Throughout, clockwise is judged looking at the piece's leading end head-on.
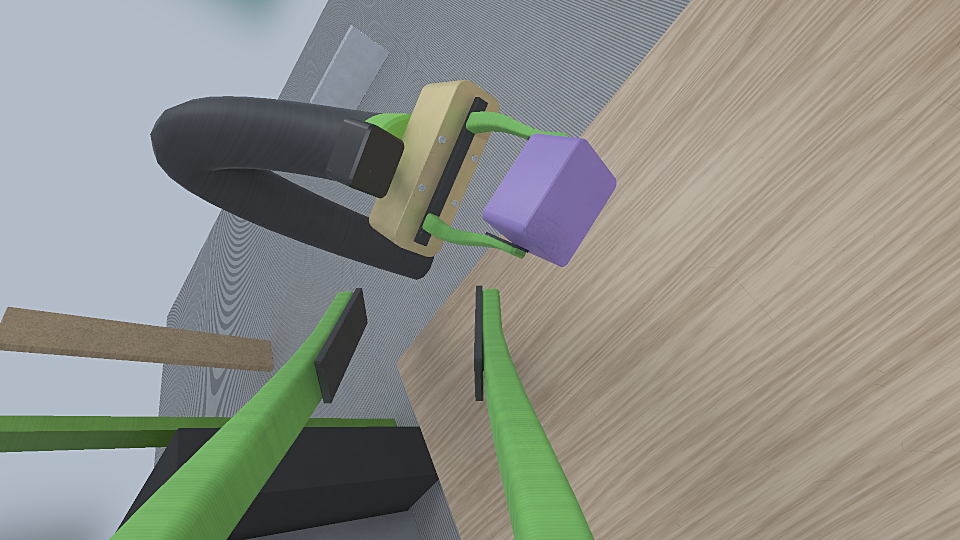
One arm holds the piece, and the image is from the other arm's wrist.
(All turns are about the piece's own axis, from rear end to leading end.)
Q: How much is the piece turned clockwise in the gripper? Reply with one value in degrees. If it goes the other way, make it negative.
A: +11.1

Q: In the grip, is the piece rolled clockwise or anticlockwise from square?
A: Clockwise
